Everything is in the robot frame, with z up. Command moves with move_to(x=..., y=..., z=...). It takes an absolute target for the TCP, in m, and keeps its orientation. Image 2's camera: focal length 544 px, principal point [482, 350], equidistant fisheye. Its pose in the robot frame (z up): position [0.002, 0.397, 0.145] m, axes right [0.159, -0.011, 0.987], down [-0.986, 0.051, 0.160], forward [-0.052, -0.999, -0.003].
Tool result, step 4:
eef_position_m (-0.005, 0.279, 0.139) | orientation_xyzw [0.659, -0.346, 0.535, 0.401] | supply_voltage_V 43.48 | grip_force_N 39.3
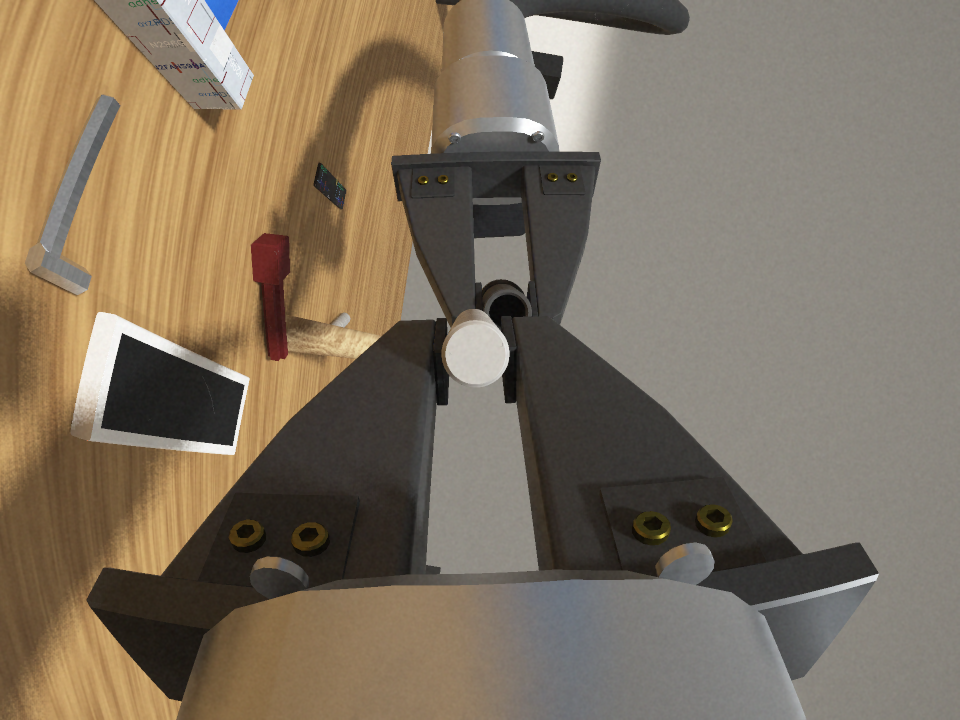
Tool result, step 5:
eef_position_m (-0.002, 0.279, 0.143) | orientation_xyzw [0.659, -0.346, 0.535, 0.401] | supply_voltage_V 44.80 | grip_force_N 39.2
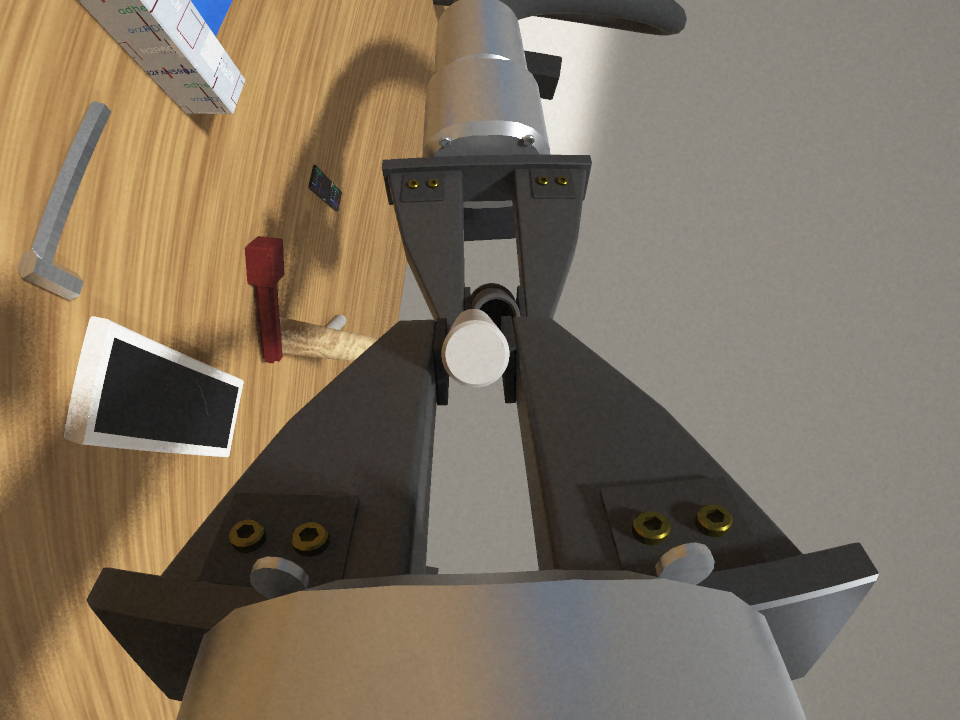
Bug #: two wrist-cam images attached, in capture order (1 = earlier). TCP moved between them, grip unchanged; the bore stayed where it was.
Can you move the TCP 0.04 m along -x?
move_to(x=-0.042, y=0.279, z=0.143)
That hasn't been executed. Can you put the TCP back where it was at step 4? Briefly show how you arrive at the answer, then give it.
Now at (-0.002, 0.279, 0.143)
Move by (-0.003, 0.000, -0.004)
x: -0.002 - 0.003 = -0.005
y: 0.279 + 0.000 = 0.279
z: 0.143 - 0.004 = 0.139
Answer: move_to(x=-0.005, y=0.279, z=0.139)
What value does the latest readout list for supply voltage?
44.80 V
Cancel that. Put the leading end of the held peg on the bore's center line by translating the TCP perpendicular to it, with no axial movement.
move_to(x=0.000, y=0.279, z=0.150)
